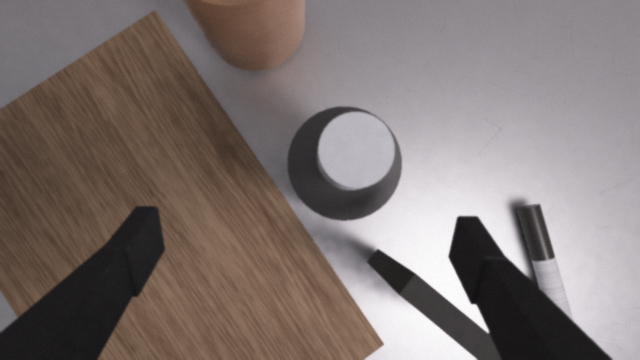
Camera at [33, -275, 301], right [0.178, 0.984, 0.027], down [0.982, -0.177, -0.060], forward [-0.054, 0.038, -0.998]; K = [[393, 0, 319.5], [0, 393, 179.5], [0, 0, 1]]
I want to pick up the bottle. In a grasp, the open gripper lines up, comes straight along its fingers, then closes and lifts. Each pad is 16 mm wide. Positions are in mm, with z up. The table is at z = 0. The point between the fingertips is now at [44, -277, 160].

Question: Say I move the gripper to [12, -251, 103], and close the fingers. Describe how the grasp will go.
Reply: It's held firmly, and lifts cleanly.

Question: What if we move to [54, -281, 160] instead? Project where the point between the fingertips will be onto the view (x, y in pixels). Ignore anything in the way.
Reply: [301, 263]

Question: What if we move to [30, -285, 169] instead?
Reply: [278, 198]

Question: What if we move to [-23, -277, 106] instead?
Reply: [285, 94]

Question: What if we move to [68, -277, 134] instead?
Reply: [318, 286]
